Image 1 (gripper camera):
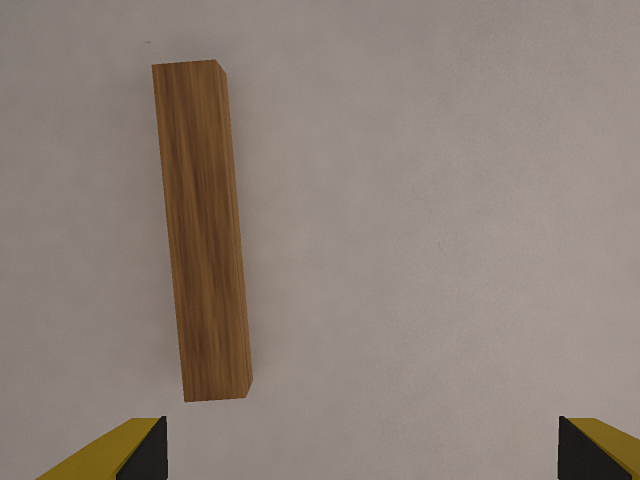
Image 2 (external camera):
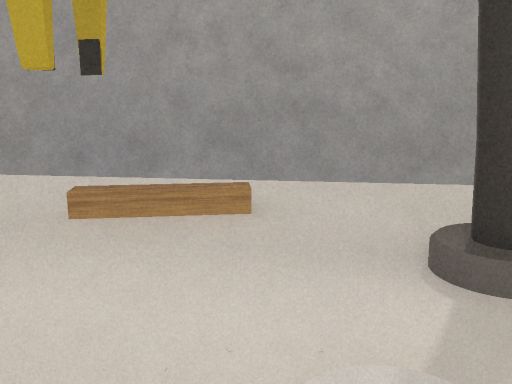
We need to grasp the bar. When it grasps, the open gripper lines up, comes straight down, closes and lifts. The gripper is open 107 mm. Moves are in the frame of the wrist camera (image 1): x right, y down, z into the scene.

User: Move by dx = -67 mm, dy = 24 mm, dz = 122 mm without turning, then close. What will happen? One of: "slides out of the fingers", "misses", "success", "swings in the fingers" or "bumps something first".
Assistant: success

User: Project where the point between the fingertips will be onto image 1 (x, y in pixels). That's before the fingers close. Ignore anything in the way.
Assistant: (215, 391)

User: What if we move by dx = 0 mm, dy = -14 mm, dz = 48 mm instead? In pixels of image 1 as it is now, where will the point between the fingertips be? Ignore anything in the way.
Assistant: (350, 354)

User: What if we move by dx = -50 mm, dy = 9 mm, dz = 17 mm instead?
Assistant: (194, 452)

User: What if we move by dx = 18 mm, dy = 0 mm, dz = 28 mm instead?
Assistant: (407, 410)
